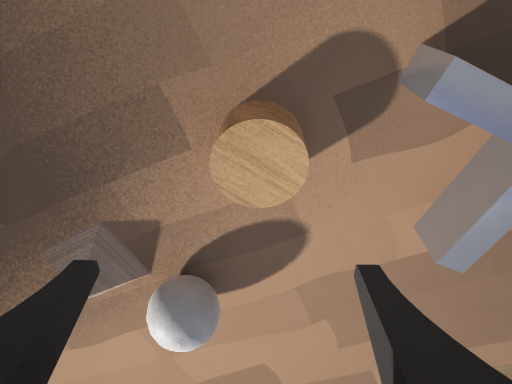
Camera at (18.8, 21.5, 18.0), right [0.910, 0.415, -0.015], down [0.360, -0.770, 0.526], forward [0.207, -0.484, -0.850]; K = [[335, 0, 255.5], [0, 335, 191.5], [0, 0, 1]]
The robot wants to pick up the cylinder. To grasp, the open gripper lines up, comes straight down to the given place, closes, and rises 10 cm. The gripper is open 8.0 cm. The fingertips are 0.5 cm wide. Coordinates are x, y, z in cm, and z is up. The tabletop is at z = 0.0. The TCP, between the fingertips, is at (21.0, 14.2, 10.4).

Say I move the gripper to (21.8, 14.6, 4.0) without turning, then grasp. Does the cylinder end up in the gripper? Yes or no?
No

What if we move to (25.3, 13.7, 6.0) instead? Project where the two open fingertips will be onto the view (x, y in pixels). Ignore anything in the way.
(231, 234) and (405, 236)

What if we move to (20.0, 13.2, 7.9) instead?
(96, 228) and (303, 231)

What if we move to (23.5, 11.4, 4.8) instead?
(182, 239) and (339, 241)
